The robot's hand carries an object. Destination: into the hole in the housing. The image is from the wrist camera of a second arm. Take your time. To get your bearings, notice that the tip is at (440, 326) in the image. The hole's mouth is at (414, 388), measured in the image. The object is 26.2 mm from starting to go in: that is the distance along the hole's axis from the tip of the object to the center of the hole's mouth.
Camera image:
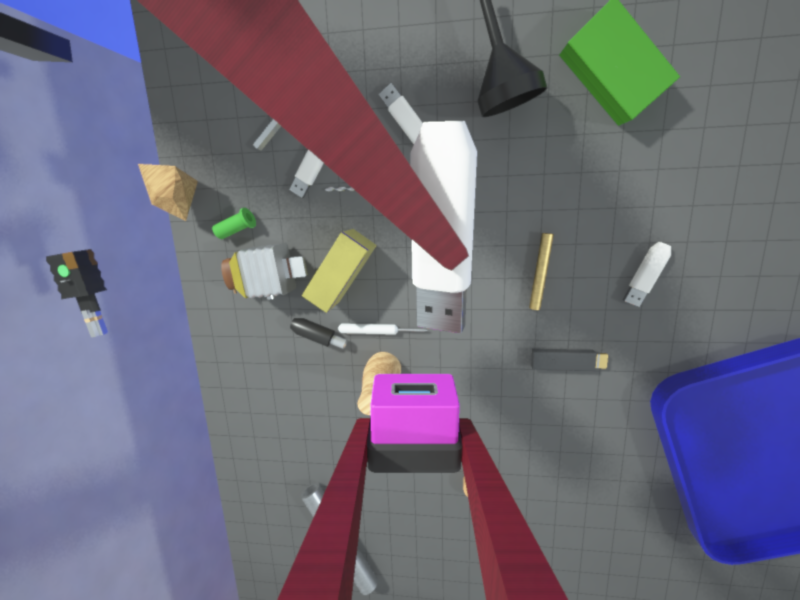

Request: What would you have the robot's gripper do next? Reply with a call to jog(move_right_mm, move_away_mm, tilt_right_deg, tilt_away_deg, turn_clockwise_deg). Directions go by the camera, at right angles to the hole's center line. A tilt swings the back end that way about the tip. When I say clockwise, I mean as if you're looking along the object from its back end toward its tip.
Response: jog(-7.2, 11.3, 1, 5, -22)

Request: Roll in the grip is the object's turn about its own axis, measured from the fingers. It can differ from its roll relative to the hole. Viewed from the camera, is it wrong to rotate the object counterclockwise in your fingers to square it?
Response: No

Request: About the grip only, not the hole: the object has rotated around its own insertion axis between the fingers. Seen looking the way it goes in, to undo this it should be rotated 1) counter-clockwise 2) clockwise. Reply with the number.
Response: 1

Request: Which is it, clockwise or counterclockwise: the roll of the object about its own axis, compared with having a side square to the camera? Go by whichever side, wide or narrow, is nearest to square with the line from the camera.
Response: clockwise

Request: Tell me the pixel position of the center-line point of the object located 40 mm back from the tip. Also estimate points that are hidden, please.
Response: (443, 166)

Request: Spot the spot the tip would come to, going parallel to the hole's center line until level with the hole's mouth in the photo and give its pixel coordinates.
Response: (438, 411)

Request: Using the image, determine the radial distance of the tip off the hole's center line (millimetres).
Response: 13 mm
